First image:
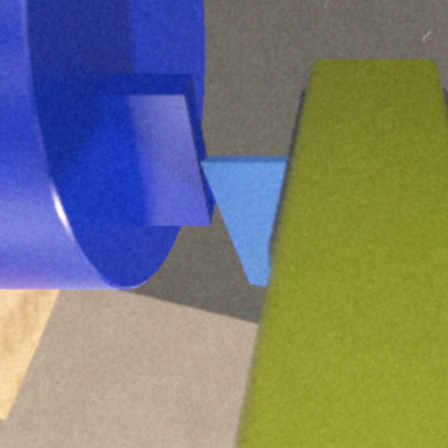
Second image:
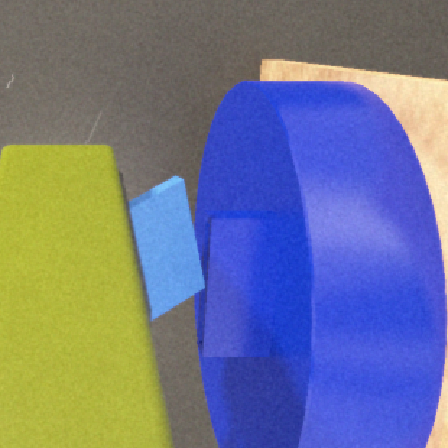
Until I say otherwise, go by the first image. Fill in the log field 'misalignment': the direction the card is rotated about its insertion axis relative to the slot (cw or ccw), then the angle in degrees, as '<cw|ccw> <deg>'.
cw 12.1

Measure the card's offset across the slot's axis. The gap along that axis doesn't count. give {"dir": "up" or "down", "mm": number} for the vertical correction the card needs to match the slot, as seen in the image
{"dir": "up", "mm": 11.2}

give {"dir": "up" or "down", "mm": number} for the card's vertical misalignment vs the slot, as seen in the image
{"dir": "down", "mm": 11.2}

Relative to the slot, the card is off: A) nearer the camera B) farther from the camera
B

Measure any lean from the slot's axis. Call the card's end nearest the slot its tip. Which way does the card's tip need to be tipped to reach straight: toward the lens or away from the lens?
Toward the lens, by 32.2°.

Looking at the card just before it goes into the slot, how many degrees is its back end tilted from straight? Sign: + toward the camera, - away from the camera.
+32.2°

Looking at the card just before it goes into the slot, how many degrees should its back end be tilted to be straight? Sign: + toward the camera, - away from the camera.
-32.2°
